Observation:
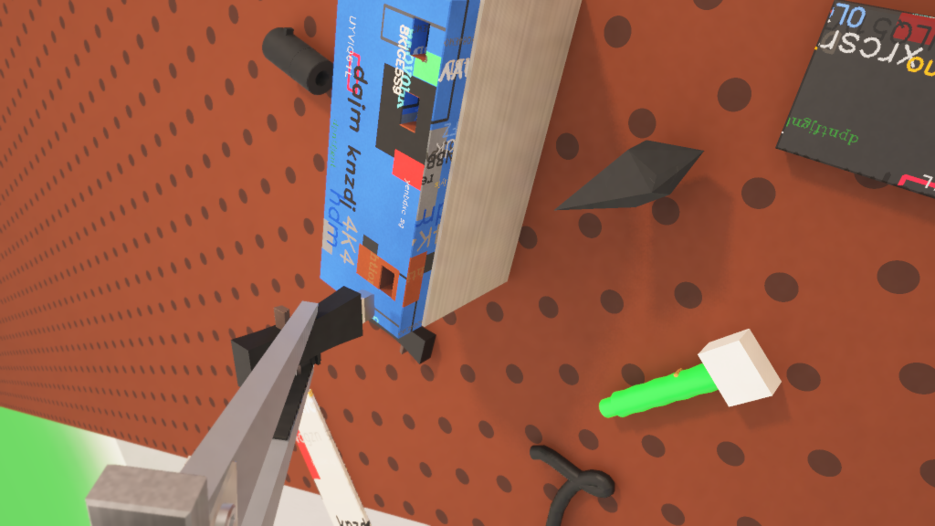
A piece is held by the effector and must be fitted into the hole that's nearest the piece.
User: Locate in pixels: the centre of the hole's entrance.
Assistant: x=386, y=282
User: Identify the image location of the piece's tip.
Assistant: x=370, y=302
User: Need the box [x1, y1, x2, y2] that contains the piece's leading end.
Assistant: [365, 290, 374, 314]
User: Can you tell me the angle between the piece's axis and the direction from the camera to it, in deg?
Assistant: 54
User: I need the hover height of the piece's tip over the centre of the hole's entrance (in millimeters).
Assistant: 6.9
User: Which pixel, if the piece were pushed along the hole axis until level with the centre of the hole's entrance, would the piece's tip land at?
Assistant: x=386, y=294
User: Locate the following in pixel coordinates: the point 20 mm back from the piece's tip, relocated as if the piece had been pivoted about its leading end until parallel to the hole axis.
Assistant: x=317, y=326
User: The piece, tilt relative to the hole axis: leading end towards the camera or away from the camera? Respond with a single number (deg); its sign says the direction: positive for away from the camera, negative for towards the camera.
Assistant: 2
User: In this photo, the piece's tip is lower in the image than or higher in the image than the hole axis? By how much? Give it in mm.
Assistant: 3.6 mm lower
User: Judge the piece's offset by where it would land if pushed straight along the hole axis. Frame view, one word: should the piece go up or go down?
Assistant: up
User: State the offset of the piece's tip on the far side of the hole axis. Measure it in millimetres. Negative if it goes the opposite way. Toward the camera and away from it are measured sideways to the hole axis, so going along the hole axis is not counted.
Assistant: 2.8
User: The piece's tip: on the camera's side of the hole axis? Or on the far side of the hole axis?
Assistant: Far side
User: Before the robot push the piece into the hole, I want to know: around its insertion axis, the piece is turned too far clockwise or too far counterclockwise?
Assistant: Too far counterclockwise
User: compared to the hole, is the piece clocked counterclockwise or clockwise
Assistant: counterclockwise
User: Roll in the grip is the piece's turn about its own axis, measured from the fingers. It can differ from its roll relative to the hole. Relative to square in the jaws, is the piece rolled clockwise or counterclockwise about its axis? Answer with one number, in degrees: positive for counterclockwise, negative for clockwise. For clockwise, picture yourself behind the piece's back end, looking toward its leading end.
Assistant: 9
